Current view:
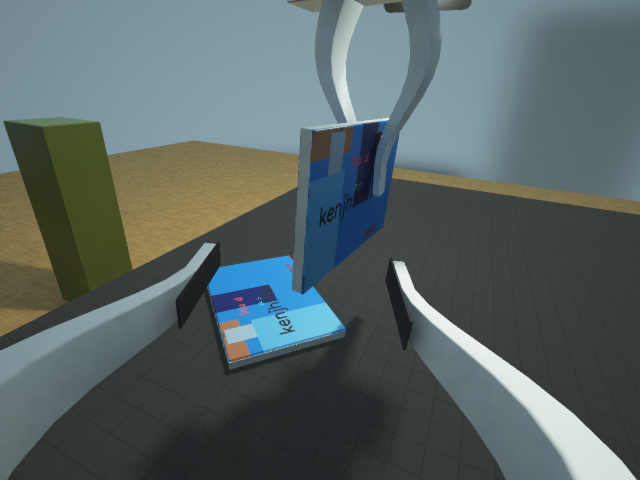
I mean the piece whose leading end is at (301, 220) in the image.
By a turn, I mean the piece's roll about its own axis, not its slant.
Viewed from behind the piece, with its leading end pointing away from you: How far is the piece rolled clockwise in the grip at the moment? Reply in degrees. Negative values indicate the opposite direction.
-4.6
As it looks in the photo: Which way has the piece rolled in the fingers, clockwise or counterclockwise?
clockwise
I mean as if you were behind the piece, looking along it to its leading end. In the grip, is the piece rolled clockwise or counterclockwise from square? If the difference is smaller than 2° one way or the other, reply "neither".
counterclockwise
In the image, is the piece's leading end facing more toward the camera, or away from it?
toward
